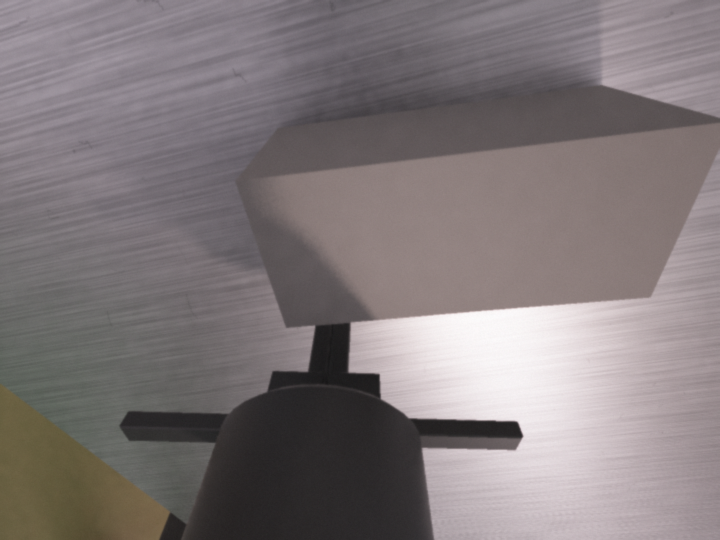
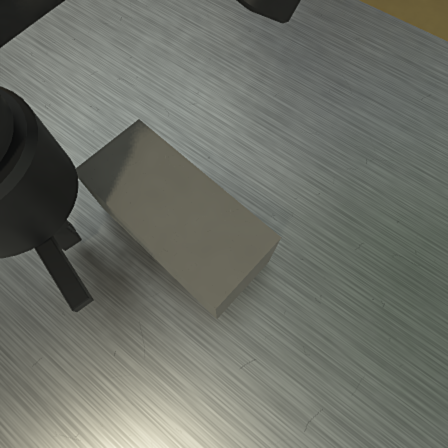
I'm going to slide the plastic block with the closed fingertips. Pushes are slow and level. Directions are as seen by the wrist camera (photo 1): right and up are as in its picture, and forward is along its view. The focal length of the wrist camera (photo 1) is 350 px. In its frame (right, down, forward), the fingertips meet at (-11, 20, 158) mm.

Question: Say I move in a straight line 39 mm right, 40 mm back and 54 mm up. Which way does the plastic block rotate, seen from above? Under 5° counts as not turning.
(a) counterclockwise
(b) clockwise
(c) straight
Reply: b

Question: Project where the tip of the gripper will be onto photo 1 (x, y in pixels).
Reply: (441, 169)

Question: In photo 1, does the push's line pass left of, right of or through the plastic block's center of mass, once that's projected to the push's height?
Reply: Left of it
